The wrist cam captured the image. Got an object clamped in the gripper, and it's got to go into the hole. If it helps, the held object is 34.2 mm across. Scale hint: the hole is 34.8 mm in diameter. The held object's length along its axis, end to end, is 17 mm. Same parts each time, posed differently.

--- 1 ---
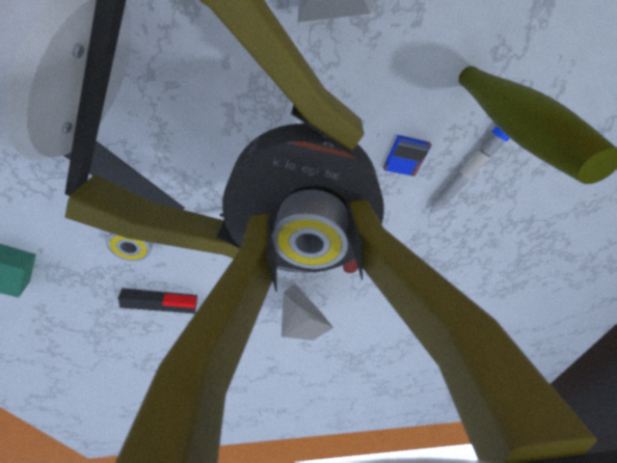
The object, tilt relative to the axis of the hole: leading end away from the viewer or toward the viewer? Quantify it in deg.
4° toward
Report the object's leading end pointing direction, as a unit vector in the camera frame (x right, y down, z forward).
[0.12, -0.68, 0.72]

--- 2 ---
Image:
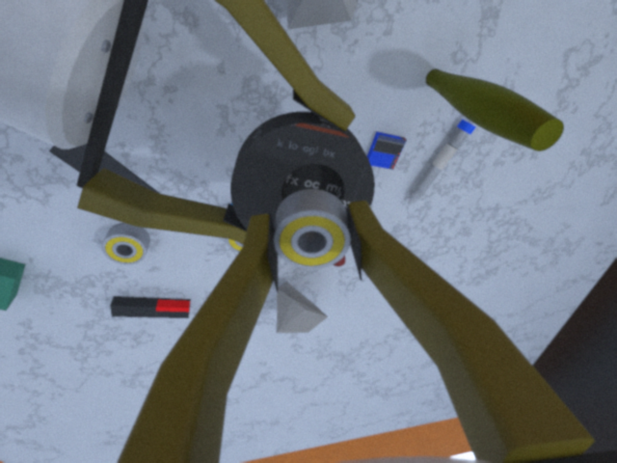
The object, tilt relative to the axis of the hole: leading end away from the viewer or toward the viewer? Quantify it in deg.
2° toward
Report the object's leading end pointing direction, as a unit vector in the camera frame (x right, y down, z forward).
[-0.01, -0.62, 0.78]

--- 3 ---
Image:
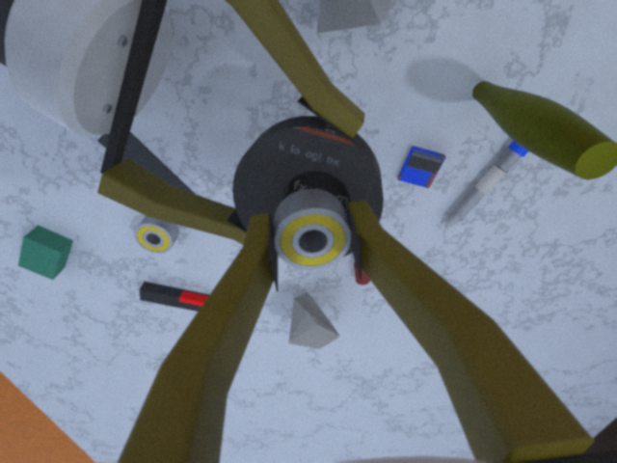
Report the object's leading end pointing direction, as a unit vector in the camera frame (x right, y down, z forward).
[-0.07, -0.59, 0.81]

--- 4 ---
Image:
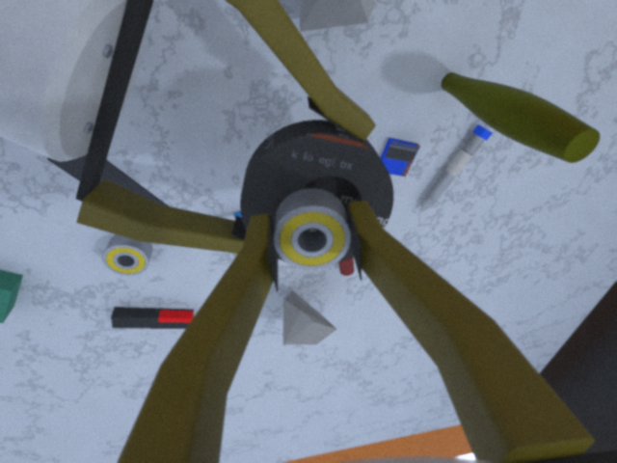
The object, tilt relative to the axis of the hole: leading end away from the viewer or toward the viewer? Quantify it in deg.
3° away
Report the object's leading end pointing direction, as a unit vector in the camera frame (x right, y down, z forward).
[-0.02, -0.55, 0.84]

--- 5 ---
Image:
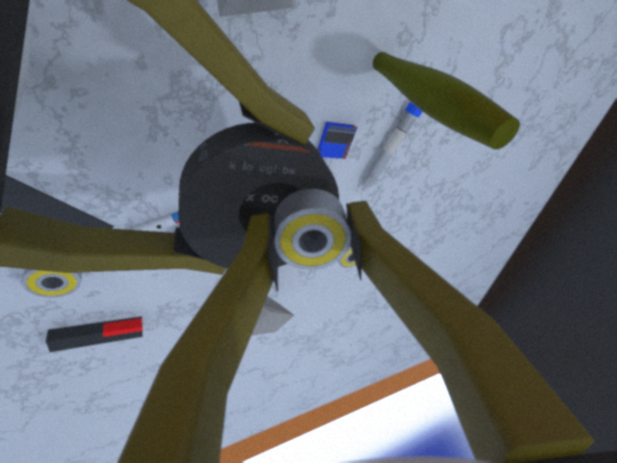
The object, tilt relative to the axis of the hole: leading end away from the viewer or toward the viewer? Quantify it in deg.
9° away
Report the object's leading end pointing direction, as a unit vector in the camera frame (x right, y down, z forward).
[-0.07, -0.59, 0.81]

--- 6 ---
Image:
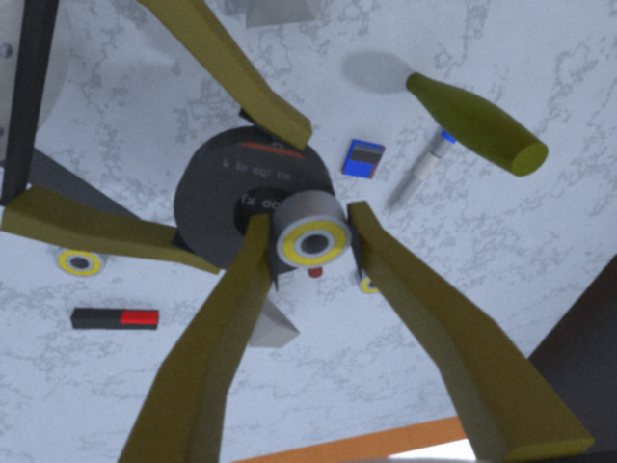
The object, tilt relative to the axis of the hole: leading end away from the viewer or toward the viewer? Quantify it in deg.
7° toward
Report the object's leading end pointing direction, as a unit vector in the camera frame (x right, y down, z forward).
[-0.16, -0.70, 0.69]

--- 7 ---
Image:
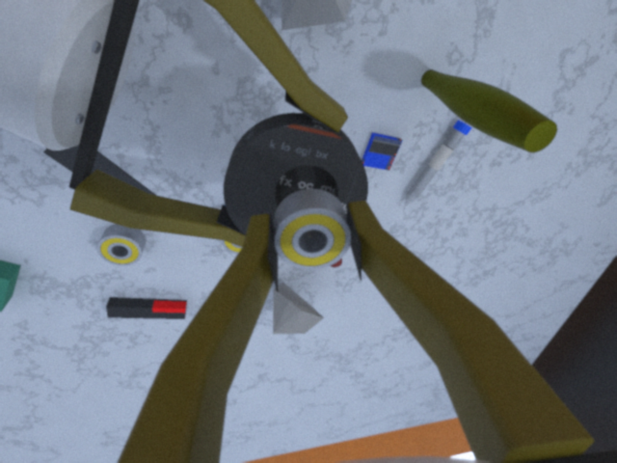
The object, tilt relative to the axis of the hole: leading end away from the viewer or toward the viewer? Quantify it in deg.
0°
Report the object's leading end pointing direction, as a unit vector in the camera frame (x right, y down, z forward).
[-0.07, -0.59, 0.81]

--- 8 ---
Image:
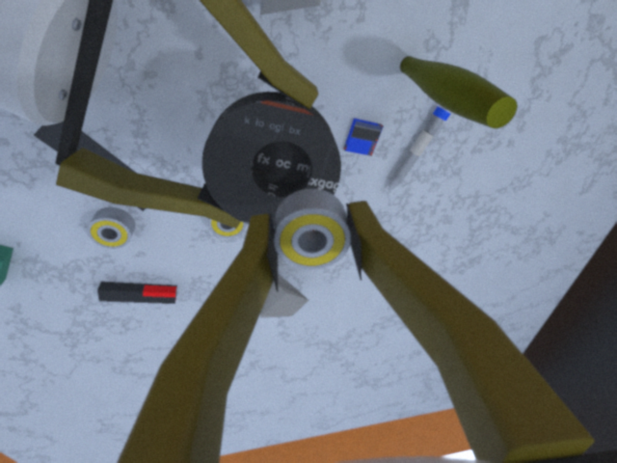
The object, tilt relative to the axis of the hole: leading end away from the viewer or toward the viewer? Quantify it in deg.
0°
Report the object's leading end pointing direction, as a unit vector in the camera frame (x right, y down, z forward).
[-0.04, -0.59, 0.81]
